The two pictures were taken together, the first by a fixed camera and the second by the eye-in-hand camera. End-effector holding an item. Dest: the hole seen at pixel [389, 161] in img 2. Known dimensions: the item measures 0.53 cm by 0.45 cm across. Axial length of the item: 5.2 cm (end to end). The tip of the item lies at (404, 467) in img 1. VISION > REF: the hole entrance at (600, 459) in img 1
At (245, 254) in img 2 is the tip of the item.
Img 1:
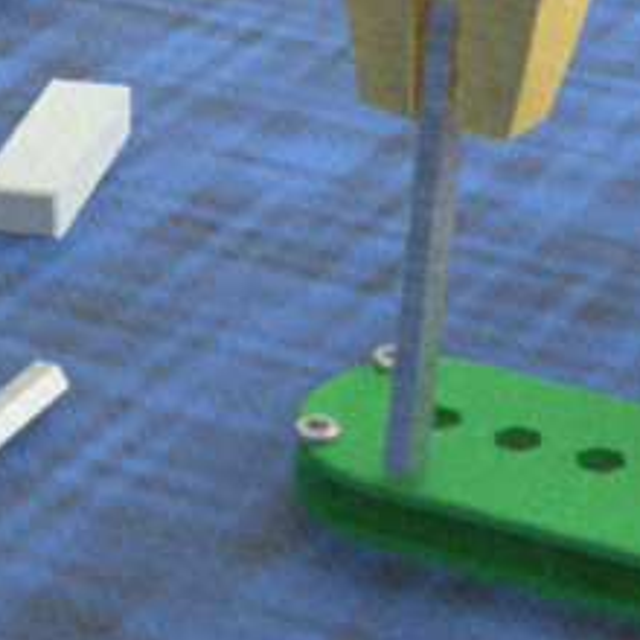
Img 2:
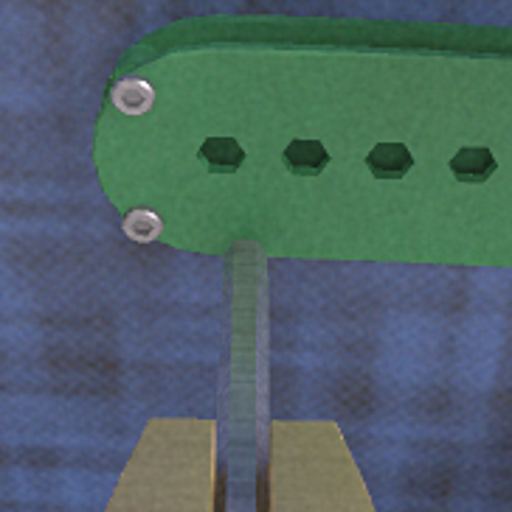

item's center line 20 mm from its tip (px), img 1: (423, 288)
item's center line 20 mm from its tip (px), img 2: (243, 356)
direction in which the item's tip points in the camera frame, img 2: [0.00, -0.64, 0.77]
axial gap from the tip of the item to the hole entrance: 0.001 m
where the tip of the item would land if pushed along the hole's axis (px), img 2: (246, 247)
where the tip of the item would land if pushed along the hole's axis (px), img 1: (404, 479)
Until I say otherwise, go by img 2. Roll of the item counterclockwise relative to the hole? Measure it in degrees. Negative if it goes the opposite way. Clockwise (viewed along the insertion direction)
-1
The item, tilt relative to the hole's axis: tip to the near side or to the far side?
far side
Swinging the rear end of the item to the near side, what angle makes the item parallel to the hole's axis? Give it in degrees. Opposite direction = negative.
-7
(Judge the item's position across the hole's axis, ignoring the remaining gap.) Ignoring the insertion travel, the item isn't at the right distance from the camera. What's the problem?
It's too far from the camera.
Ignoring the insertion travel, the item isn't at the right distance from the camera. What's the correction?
Bring it closer to the camera.
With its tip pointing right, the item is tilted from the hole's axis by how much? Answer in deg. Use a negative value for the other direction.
-3
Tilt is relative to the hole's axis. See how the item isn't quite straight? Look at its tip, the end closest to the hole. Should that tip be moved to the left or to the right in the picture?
Right
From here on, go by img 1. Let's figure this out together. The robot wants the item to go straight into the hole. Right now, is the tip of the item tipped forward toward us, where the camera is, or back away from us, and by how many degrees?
Forward toward us, 5 degrees.
